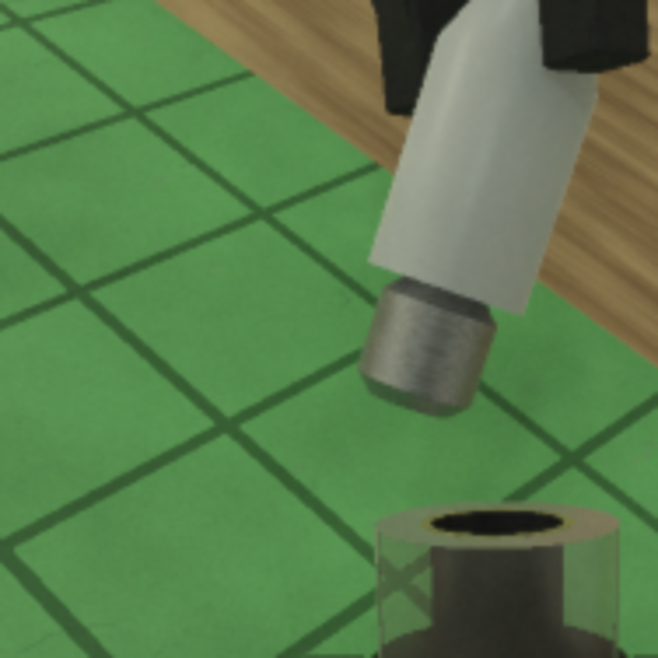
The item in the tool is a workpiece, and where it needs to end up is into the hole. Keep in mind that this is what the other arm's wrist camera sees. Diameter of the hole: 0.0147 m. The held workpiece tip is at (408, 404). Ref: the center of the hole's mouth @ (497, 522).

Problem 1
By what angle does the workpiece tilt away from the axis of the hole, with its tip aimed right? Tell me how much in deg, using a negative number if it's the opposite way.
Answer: -20

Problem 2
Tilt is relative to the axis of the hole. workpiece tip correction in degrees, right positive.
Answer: 20

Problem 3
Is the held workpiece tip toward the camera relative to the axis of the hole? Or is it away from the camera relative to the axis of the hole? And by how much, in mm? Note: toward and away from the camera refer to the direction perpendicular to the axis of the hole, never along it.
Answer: away, 11.9 mm

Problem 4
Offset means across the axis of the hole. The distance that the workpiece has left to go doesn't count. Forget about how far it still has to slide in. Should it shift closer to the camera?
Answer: Yes

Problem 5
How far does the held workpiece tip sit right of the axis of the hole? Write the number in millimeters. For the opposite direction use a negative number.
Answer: -9.8

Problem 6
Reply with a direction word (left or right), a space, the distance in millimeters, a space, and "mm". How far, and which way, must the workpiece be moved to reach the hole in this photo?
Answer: right 9.8 mm
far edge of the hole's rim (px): (494, 510)
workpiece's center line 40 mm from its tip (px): (520, 61)
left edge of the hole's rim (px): (430, 523)
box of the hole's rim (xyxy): [430, 510, 563, 535]
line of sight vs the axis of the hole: 79 degrees
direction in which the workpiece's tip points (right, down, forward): [-0.33, 0.92, 0.20]
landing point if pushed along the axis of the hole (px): (411, 505)
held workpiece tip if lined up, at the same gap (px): (495, 413)
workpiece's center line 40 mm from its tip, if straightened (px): (398, 40)
